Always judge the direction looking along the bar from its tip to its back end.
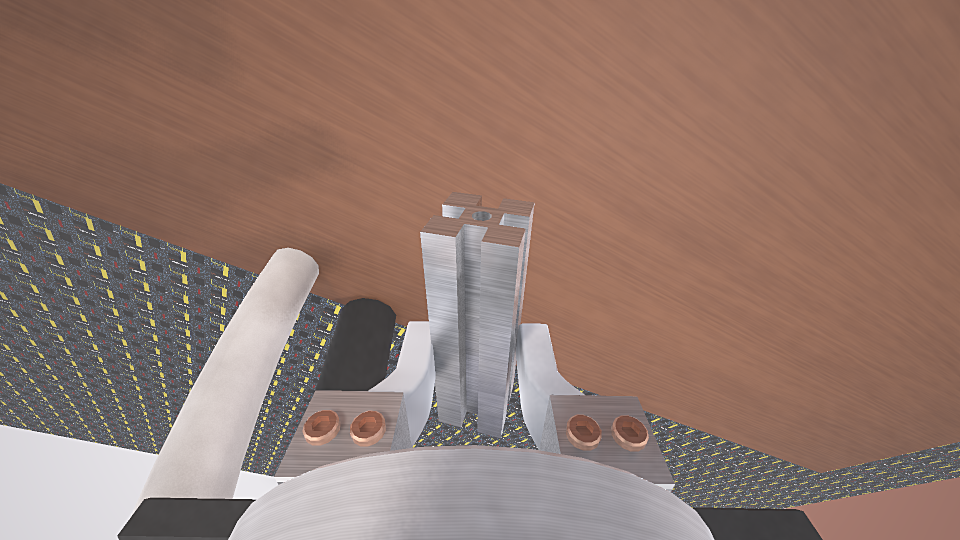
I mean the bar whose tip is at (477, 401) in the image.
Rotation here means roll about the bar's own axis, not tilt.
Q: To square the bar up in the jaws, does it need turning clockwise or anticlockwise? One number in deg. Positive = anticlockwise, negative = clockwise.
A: -15

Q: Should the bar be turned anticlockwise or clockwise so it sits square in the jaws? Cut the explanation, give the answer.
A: Clockwise
